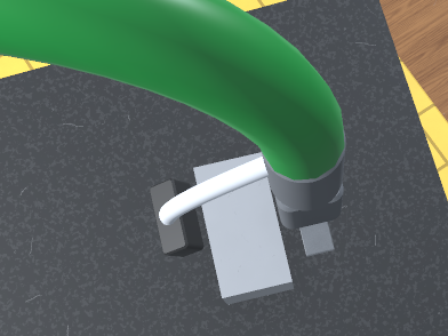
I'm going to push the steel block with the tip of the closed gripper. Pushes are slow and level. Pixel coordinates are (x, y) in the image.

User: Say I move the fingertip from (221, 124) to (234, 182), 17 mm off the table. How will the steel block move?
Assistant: It slides along with almost no turn.
